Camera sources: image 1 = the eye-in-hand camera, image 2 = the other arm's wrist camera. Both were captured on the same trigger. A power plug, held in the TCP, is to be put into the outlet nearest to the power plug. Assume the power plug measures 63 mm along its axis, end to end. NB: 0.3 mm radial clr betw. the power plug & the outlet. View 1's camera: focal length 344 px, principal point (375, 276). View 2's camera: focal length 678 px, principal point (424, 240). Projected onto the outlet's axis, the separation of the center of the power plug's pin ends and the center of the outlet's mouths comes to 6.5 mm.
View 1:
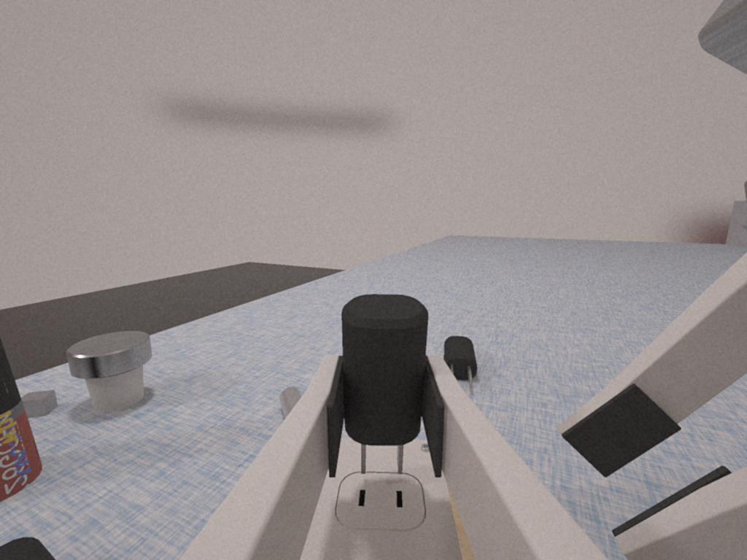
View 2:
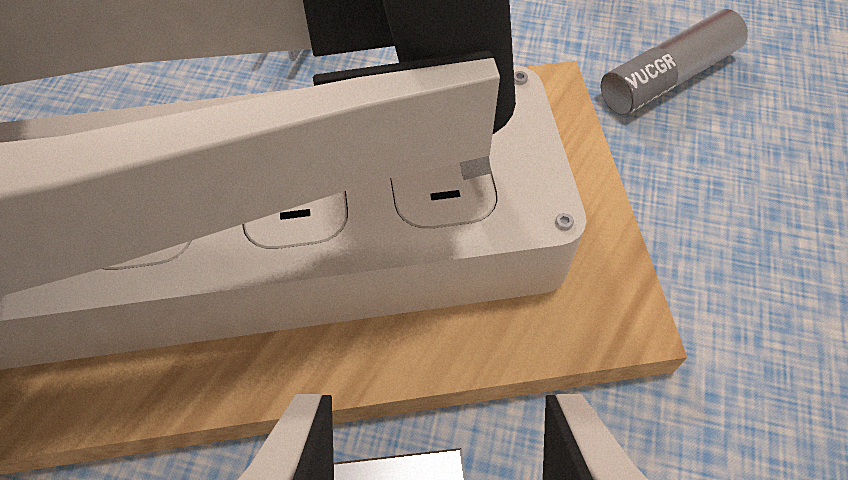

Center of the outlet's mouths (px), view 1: (380, 498)
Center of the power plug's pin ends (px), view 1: (381, 466)
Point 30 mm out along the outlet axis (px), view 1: (380, 418)
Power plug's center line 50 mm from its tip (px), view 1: (384, 344)
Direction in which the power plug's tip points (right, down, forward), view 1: [-0.01, 0.94, 0.35]
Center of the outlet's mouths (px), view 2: (440, 173)
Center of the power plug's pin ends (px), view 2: (470, 152)
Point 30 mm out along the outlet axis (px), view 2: (443, 81)
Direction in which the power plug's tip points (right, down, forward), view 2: [0.16, 0.47, 0.87]
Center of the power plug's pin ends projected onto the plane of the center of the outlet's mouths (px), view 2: (468, 170)
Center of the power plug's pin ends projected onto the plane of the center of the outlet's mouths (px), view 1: (381, 482)
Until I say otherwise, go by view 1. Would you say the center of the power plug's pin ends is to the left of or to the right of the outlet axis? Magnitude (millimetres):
Right, 0.3 mm
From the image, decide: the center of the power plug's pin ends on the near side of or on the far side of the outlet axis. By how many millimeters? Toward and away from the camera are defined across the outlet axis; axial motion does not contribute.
Far side, 6.7 mm
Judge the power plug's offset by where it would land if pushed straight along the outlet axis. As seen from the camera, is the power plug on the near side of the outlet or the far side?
far
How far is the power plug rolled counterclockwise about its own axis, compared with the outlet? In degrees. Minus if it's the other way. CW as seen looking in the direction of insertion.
+2
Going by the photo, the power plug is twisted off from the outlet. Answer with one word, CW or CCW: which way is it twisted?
CCW
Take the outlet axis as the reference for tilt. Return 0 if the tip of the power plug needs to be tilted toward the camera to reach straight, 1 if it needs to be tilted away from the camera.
0
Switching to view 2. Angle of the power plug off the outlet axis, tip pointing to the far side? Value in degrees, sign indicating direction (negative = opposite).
+3
